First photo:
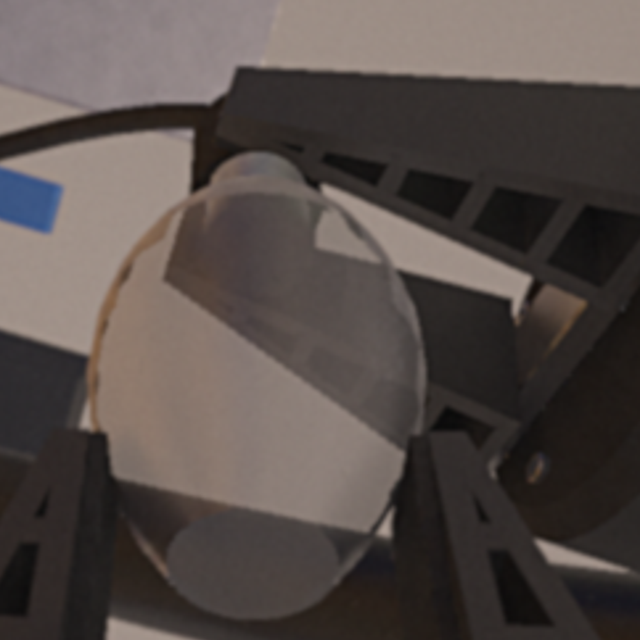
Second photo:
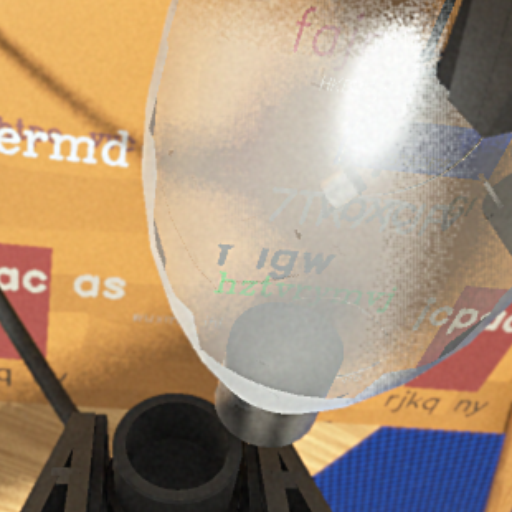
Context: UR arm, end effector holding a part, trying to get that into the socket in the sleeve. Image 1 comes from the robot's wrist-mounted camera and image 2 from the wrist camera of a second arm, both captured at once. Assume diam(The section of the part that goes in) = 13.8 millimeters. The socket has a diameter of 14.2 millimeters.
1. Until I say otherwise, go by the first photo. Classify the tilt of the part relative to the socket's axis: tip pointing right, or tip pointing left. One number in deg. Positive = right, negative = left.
1

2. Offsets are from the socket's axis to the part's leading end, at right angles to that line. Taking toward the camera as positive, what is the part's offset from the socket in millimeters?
12.4 mm

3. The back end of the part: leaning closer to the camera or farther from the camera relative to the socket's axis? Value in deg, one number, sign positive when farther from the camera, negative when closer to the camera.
-4

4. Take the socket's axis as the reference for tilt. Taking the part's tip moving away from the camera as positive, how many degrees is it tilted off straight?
4°

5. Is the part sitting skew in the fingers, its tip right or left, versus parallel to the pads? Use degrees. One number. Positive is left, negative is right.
-2
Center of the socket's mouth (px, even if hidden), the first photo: [256, 251]
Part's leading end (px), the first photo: [256, 194]
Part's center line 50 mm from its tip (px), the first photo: [253, 442]
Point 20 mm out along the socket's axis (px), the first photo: [257, 341]
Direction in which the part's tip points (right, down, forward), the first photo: [0.07, -0.70, 0.71]
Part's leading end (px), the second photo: [264, 407]
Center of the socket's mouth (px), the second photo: [176, 444]
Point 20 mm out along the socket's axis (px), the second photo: [185, 353]
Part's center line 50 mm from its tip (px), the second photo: [401, 13]
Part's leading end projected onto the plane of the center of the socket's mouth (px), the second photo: [260, 421]
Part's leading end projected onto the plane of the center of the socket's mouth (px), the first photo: [256, 180]
